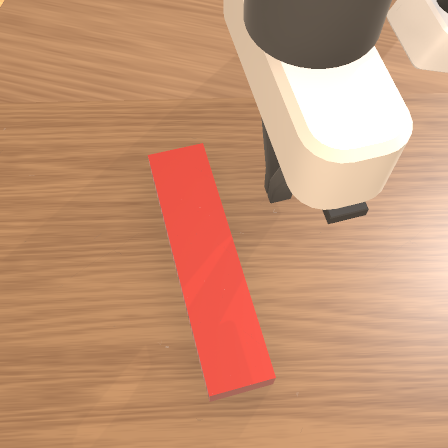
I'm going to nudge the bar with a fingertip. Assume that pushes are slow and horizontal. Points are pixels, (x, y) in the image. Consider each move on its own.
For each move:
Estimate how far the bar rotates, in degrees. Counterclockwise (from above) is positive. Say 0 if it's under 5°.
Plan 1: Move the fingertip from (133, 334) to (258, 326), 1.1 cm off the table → 28
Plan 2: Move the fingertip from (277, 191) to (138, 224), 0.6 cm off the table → 37
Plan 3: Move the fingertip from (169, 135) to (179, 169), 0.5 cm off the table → 0
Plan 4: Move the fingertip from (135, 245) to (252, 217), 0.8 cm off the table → -40
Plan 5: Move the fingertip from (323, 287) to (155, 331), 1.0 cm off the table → -40
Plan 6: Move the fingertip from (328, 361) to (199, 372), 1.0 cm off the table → -25
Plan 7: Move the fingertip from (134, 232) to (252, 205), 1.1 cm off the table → -40
